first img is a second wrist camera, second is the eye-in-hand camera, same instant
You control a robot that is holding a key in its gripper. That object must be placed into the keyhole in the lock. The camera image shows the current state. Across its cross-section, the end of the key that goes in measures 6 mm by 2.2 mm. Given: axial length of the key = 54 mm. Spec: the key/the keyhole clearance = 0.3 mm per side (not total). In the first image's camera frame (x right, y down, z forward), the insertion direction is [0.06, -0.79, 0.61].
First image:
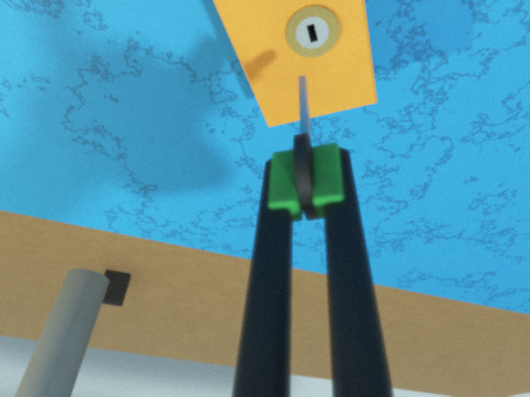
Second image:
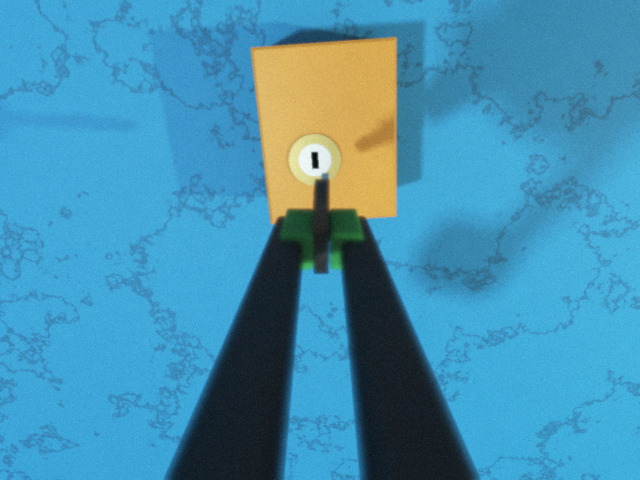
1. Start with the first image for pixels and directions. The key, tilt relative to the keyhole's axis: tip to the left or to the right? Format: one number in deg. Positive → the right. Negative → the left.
-1.3
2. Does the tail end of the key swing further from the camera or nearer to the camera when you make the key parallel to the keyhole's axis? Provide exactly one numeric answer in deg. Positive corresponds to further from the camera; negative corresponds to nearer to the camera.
1.4
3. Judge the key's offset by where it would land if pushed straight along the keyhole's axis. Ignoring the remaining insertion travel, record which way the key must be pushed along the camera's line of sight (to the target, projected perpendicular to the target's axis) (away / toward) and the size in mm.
Toward, 1.3 mm
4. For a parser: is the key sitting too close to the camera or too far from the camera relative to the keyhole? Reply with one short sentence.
It is too far from the camera.
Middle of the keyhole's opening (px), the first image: (312, 33)
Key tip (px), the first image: (303, 78)
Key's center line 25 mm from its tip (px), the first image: (305, 127)
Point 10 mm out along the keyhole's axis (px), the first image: (312, 47)
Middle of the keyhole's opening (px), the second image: (315, 160)
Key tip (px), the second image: (325, 175)
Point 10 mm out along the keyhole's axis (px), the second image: (314, 166)
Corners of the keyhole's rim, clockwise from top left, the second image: (310, 151), (318, 151), (319, 168), (312, 169)
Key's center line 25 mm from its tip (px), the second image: (323, 199)
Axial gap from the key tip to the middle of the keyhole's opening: 26.0 mm
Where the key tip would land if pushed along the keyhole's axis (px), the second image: (324, 158)
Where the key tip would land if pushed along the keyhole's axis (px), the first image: (302, 37)
